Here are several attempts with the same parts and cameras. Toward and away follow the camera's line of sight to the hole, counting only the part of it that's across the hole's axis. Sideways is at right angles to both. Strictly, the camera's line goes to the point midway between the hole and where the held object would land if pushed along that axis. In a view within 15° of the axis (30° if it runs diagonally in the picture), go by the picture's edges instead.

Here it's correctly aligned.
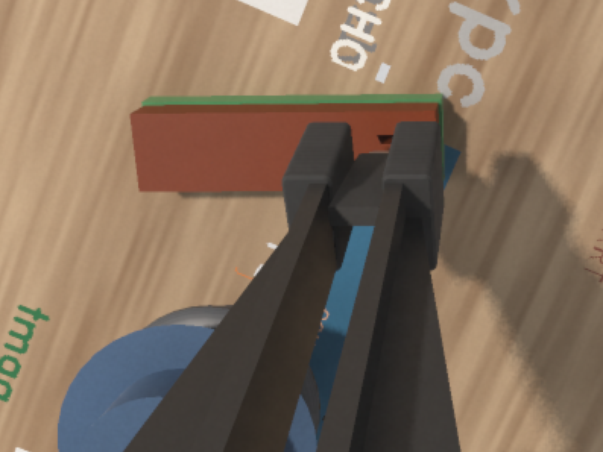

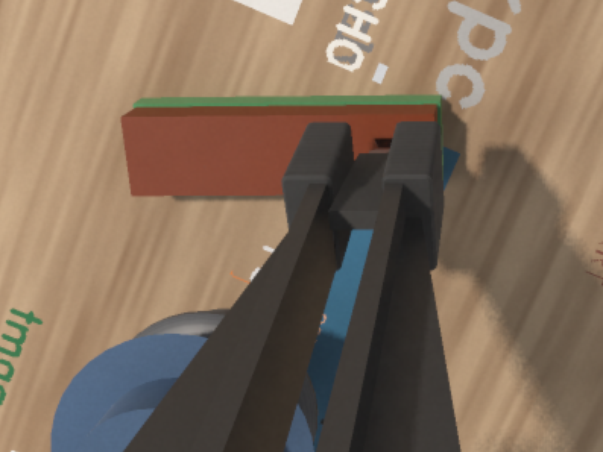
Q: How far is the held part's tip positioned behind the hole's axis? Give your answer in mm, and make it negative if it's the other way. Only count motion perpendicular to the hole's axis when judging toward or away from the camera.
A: +0.1
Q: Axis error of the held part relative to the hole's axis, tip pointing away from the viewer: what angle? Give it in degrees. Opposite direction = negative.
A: 0
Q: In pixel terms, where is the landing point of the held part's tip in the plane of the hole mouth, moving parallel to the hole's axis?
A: x=388, y=143
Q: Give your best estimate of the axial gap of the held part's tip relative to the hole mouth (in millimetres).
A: 5.4 mm

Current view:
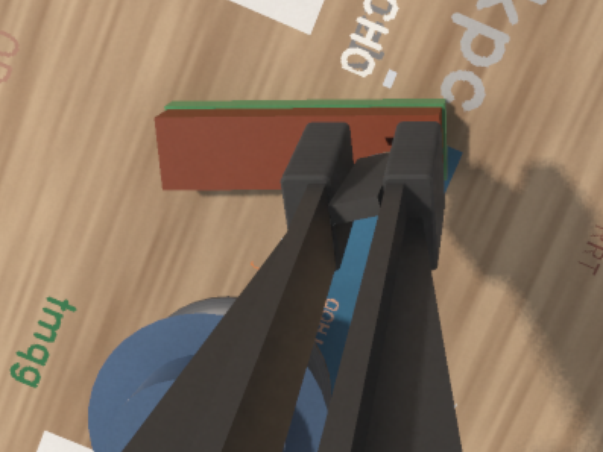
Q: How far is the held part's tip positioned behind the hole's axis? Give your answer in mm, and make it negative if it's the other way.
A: -3.4
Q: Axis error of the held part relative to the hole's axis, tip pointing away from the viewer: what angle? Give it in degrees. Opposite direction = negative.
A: +2
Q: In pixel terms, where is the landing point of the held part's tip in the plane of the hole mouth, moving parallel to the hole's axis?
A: x=397, y=126
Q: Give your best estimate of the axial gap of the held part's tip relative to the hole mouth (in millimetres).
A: 21.9 mm

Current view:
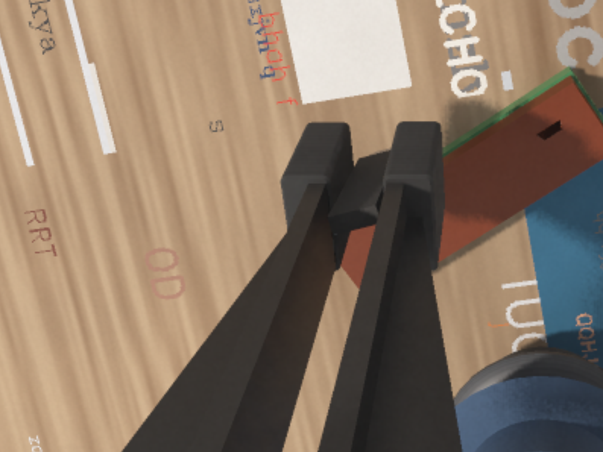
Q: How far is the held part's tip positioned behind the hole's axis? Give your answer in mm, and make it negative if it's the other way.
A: +6.8
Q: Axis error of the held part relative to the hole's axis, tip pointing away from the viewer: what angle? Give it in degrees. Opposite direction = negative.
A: -2
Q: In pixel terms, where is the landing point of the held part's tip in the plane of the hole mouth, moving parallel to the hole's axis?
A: x=391, y=138
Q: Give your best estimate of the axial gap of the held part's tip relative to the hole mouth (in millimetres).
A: 9.8 mm

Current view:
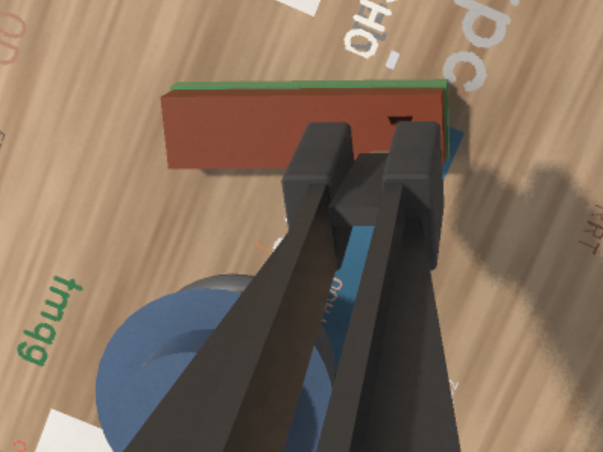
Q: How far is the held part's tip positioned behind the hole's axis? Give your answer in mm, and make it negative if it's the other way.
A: -0.1
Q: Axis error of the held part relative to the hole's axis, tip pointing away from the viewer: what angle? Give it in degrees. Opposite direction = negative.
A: 0
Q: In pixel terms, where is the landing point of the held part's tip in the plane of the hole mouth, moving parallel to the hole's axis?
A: x=400, y=120
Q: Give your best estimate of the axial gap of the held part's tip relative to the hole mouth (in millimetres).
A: 25.6 mm

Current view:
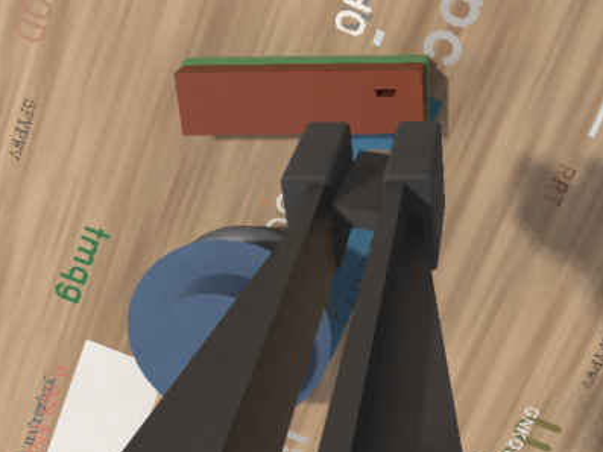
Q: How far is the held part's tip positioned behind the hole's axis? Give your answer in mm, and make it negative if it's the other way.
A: -6.8
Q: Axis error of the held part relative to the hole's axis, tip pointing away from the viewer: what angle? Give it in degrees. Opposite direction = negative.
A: +4
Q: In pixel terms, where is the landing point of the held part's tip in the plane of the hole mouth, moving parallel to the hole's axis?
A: x=411, y=77
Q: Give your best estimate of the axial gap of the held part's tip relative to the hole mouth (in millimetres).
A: 52.6 mm
